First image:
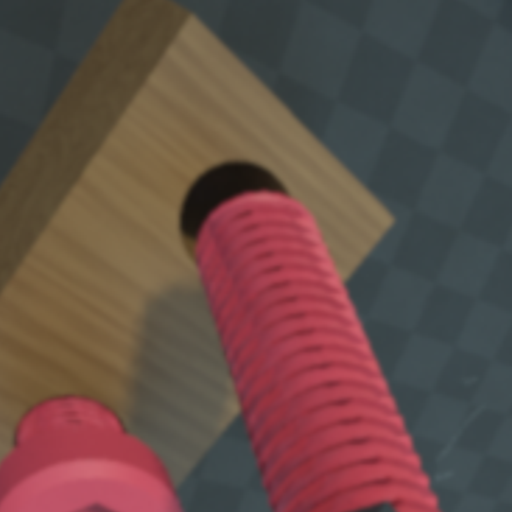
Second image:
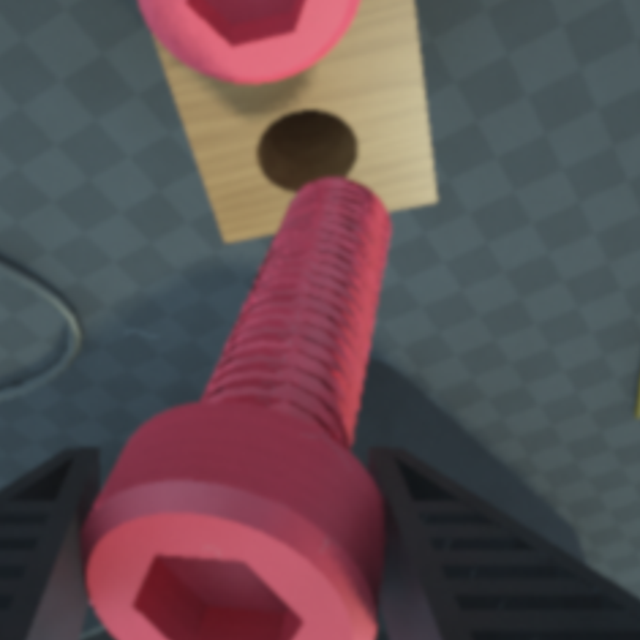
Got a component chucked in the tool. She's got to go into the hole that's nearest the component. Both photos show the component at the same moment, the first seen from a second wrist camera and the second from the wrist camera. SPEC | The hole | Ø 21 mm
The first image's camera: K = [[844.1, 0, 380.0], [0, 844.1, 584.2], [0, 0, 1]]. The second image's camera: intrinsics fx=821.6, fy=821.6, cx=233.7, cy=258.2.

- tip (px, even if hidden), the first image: (257, 248)
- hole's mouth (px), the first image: (238, 224)
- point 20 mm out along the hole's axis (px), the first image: (268, 262)
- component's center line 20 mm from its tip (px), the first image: (290, 335)
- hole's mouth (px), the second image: (307, 153)
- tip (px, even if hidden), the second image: (338, 223)
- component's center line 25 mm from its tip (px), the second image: (315, 294)
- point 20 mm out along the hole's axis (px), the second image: (314, 213)
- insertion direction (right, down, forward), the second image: [0.00, -0.67, 0.75]
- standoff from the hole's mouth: 23.1 mm
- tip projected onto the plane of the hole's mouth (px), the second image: (327, 152)
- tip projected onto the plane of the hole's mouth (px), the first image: (224, 205)
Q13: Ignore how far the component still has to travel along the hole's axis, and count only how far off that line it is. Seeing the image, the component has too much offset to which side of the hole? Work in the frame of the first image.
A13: The left
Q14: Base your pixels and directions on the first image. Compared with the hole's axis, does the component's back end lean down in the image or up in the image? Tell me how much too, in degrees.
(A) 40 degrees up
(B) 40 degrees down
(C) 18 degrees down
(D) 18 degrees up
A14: C
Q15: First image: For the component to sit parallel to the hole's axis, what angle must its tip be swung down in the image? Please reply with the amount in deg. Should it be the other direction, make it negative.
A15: +18
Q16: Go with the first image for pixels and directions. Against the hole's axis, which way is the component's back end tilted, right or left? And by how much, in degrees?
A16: 2 degrees left
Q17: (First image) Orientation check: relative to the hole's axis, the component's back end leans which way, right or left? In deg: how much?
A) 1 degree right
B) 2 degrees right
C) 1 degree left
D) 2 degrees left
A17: D
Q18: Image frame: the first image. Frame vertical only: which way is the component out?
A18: Toward the top
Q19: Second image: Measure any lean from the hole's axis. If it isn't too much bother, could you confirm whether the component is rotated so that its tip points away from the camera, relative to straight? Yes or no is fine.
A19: Yes
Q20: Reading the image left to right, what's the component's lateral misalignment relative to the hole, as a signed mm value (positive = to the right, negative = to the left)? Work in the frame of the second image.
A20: +4.1 mm
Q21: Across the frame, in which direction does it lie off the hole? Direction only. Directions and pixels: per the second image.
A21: right
